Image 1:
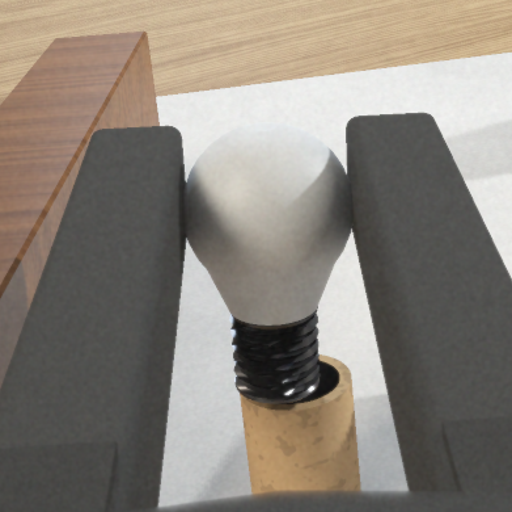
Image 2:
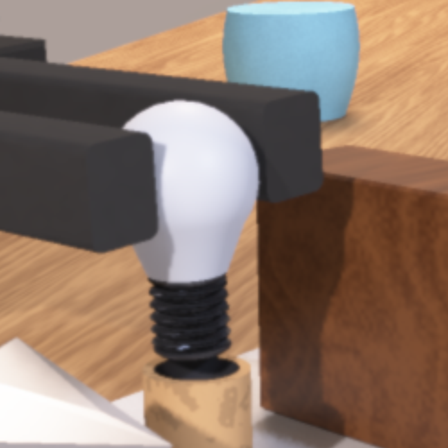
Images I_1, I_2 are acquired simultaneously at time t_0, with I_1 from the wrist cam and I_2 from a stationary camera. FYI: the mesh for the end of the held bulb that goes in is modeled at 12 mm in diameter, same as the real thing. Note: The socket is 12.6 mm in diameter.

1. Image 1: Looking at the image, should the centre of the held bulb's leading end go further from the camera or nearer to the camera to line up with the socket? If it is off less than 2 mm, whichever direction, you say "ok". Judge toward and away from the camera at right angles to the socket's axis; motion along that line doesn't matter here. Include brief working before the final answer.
Image 1: leading end at x=277, y=383, socket at x=295, y=380
Image 2: leading end at x=192, y=349, socket at x=196, y=368
Let g be the gap along the axis, d the offset away from image 1's camera, and s the offset to the right in image 1
s ≈ -2.4 mm
In image 1 it looks -0.2 mm out along the axis: 0.87 g + 0.49 d = -0.2
In image 2 it looks 2.8 mm out along the axis: 0.96 g - 0.21 d - 0.2 s = 2.8
Solving: g = 1.7 mm, d = -3.4 mm
=> Further
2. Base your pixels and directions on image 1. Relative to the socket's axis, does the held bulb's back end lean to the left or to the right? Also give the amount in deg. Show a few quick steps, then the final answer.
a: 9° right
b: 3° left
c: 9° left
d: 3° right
Leading end at x=277, y=383
30 mm back along its center line: x=266, y=177
If it were straight, that would be at x=255, y=178
The difference has a component of 11.2 px to the right
At about 7.83 px/mm, that's 11.2 / 7.83 = 1.4 mm
Its back end leans asin(1.4 / 30) = 3° that way, so its leading end points to the left
=> d
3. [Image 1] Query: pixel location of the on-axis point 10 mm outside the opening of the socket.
x=288, y=316
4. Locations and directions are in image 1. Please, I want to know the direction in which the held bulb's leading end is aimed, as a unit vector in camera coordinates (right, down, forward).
[0.04, 0.93, 0.37]
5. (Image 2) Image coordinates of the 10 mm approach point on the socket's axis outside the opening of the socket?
x=194, y=301
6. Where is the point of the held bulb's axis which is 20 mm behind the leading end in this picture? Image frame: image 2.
x=183, y=217
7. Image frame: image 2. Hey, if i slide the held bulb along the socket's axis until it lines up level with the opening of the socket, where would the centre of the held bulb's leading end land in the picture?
x=192, y=360
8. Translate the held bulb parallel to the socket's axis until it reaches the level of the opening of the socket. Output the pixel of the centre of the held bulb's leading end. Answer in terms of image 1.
x=278, y=394
